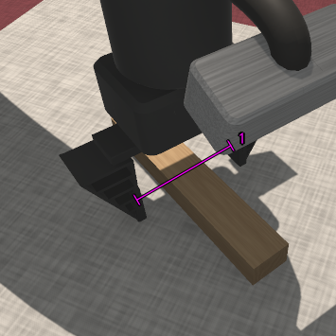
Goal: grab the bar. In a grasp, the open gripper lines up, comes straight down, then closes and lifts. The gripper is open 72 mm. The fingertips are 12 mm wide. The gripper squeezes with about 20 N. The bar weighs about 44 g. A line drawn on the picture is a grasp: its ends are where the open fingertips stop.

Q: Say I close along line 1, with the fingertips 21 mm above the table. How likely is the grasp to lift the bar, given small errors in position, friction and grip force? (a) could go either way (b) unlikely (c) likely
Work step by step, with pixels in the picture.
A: Open fingertips: [136, 199] and [230, 145]
Way in: clear.
Between the pads: nothing. They close 3 mm short of it.
Answer: b
